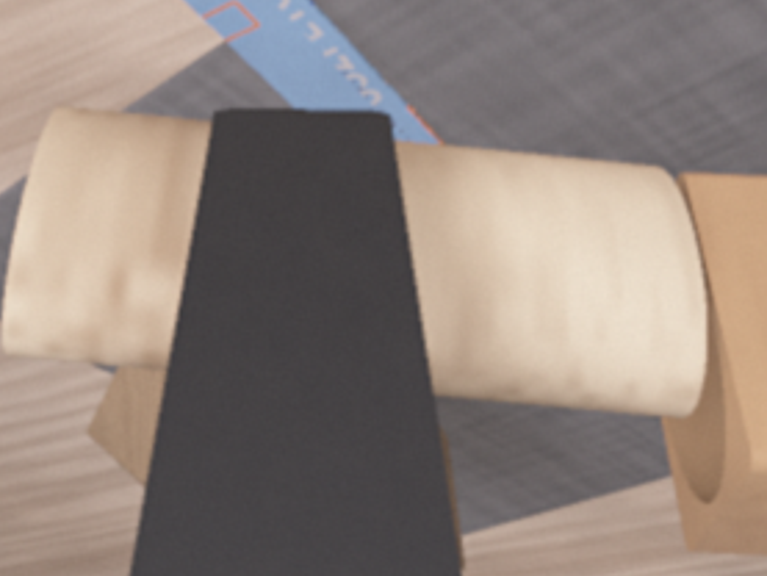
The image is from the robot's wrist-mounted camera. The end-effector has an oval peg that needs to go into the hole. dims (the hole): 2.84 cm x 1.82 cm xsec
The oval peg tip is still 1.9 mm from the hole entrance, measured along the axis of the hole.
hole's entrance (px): (684,355)
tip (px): (664,284)
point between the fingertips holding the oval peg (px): (301,191)
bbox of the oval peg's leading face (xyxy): [630, 166, 706, 416]
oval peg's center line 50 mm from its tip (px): (167,236)
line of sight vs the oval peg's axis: 69°
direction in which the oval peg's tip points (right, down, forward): [0.99, 0.10, 0.04]
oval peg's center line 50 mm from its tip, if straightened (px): (169,261)
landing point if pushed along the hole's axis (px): (683,285)

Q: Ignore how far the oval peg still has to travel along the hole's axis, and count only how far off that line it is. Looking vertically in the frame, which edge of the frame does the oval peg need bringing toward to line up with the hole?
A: The bottom edge

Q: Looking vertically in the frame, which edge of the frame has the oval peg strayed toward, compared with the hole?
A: The top edge

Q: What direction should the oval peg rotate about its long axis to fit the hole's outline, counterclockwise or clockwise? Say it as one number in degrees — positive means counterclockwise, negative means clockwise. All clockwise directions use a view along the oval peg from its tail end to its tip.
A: -1

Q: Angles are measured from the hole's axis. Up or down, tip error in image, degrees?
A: Down 3°

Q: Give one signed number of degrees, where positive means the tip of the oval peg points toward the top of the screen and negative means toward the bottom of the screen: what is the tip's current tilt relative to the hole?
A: -3

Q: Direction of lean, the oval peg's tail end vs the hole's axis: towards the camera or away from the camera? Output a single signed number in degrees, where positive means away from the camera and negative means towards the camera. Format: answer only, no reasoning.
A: -4

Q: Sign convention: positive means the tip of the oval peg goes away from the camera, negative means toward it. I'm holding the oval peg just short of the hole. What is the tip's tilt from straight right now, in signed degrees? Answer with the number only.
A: 4
